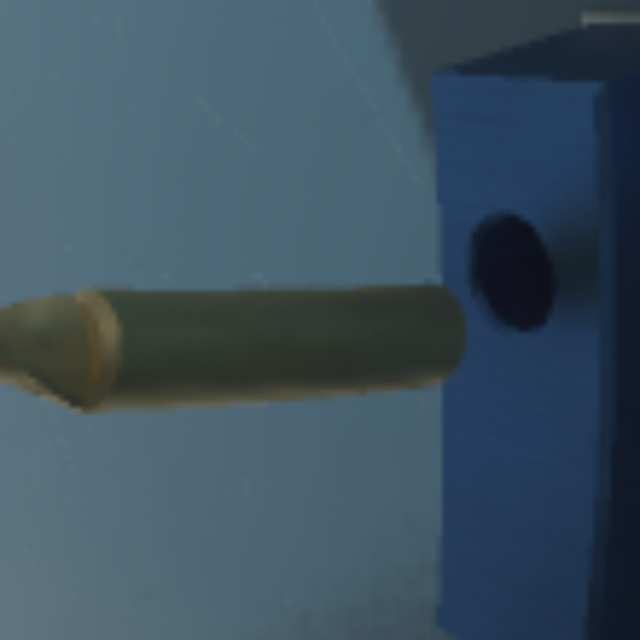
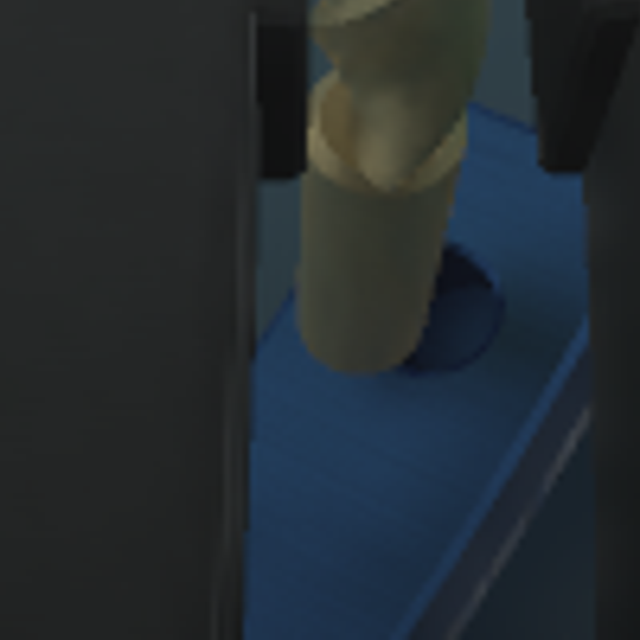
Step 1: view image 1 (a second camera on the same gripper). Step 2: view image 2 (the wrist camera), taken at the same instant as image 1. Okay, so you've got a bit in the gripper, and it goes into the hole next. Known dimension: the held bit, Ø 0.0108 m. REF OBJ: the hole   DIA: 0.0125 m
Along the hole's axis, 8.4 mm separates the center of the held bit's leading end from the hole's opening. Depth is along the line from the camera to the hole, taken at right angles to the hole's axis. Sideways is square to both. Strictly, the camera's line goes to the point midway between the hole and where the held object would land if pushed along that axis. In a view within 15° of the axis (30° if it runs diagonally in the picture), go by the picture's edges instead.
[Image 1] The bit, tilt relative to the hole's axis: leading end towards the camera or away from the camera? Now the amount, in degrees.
Away, 13 deg

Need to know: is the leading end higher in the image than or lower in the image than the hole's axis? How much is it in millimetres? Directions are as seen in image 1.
Lower, 2.9 mm

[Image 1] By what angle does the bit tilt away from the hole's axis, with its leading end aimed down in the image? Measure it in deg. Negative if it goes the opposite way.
11

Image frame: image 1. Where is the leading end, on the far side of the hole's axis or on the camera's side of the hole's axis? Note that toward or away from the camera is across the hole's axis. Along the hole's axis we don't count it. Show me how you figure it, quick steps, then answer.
Image 1: leading end at (434, 335), hole at (509, 275)
Image 2: leading end at (360, 323), hole at (428, 308)
Let g be the gap along the axis, d the offset away from image 1's camera, and s the offset downward in image 1
s ≈ 2.9 mm
In image 1 it looks 9.1 mm out along the axis: 0.77 g + 0.63 d - 0.01 s = 9.1
In image 2 it looks 3.6 mm out along the axis: 0.23 g + 0.79 d - 0.57 s = 3.6
Solving: g = 8.4 mm, d = 4.2 mm
Final answer: Far side
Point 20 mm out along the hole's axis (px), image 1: (358, 332)
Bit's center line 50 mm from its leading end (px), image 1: (27, 350)
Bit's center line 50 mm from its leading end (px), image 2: (389, 88)
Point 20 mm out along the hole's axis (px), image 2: (384, 275)
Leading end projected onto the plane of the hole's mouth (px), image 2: (380, 335)
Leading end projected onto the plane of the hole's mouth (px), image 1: (494, 311)
